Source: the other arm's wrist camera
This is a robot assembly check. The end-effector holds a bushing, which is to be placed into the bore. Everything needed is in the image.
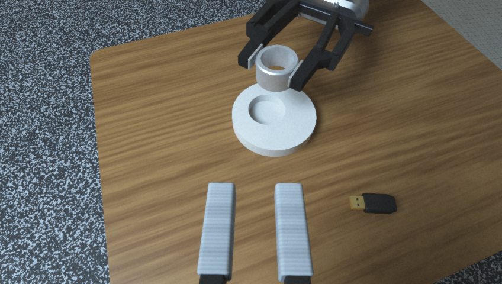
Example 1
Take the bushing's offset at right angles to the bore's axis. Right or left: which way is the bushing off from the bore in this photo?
It's off to the right.
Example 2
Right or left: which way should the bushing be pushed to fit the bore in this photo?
It should be pushed to the left.
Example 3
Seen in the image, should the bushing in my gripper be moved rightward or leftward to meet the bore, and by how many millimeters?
Leftward, 5 mm
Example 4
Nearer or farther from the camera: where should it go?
farther
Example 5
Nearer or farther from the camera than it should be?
nearer
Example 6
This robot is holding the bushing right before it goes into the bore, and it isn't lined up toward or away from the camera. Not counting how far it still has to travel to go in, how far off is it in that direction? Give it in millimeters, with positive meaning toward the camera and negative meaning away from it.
+6 mm
